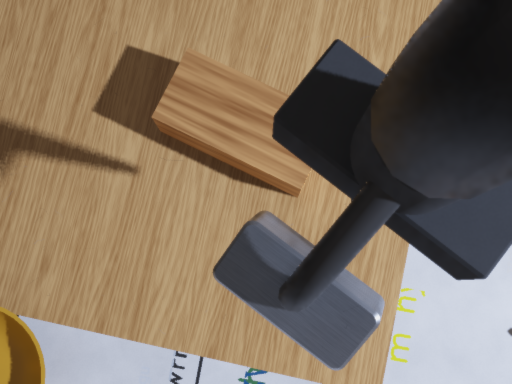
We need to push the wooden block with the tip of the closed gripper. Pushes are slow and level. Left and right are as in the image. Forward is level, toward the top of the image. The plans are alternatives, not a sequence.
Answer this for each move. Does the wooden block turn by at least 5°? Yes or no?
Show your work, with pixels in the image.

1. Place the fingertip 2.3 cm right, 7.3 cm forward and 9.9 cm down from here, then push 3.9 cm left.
Center of mass: (244, 124)
Path: (367, 118) to (314, 119)
Looking along the push, its line passes 0.1 cm right of the center of mass.
That leaves almost no lever to turn it.
Answer: No

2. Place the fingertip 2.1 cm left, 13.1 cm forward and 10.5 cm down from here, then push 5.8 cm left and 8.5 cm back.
Center of mass: (244, 124)
Path: (306, 45) to (228, 157)
Looking along the push, its line passes 0.5 cm left of the center of mass.
Pushing on the left turns it clockwise.
Answer: Yes

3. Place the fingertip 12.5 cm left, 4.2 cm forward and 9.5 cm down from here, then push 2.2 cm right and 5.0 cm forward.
Center of mass: (244, 124)
Path: (164, 160) to (195, 93)
Looking along the push, its line passes 4.0 cm left of the center of mass.
Pushing on the left turns it clockwise.
Answer: Yes

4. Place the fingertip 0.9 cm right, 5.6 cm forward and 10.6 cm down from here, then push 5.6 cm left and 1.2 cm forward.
Center of mass: (244, 124)
Path: (348, 143) to (272, 128)
Looking along the push, its line passes 0.1 cm right of the center of mass.
That leaves almost no lever to turn it.
Answer: No

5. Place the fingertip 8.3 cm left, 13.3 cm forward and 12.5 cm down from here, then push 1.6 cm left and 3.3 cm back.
Center of mass: (244, 124)
Path: (225, 52) to (203, 93)
Looking along the push, its line passes 4.1 cm right of the center of mass.
Pushing on the right turns it counterclockwise.
Answer: Yes

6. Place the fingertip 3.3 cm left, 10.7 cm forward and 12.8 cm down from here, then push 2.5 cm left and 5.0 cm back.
Center of mass: (244, 124)
Path: (289, 85) to (257, 148)
Looking along the push, its line passes 1.5 cm left of the center of mass.
Pushing on the left turns it clockwise.
Answer: Yes
